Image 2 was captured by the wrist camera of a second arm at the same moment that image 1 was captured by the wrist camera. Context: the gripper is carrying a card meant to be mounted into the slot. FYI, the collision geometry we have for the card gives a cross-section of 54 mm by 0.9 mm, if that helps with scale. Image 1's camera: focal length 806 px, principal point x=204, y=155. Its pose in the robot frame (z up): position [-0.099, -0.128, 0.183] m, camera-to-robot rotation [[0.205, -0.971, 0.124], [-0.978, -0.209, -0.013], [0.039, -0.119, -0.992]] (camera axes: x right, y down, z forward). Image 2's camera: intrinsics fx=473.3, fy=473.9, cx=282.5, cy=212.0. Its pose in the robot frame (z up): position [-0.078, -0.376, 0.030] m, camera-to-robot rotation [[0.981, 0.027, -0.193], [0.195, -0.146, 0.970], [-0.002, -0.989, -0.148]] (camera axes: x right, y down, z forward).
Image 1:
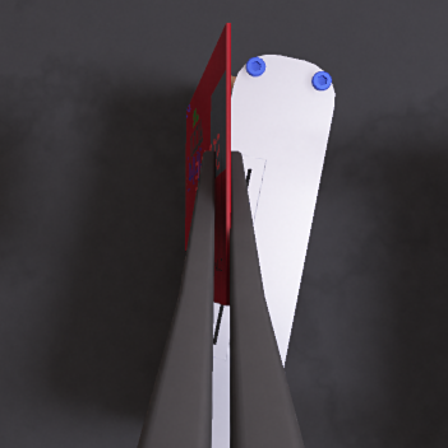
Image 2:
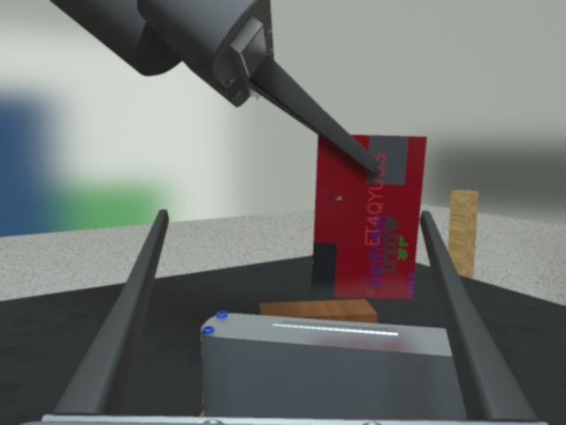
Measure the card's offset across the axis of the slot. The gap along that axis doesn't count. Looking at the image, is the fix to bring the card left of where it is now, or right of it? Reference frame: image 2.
The fix is to bring it left.

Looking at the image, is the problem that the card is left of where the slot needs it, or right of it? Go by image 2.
It's right of it.
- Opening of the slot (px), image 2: x=334, y=325
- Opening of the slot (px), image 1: x=232, y=255
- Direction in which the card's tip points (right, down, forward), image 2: [-0.03, 0.98, 0.22]
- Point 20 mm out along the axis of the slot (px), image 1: x=237, y=255

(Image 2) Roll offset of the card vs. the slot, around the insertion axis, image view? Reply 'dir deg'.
ccw 11

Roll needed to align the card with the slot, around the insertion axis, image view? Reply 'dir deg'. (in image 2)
cw 11
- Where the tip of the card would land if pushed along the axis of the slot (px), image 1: x=186, y=203
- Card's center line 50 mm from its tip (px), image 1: x=206, y=181
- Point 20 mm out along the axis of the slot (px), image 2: x=335, y=287
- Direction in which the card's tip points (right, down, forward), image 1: [-0.11, 0.15, 0.98]

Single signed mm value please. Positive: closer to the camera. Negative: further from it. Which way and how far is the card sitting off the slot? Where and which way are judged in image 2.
-16.2

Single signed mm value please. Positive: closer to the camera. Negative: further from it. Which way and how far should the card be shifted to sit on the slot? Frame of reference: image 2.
16.2
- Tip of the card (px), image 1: x=187, y=201

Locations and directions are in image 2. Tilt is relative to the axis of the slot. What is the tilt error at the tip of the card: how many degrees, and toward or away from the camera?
4° away from the camera
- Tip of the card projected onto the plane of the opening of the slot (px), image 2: x=361, y=315

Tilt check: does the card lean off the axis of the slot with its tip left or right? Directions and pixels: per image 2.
Left
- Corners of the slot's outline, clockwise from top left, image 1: x=247, y=171, x=251, y=172, x=216, y=341, x=212, y=340
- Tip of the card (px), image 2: x=361, y=297
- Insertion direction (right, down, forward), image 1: [-0.04, 0.12, 0.99]
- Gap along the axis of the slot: 9.8 mm
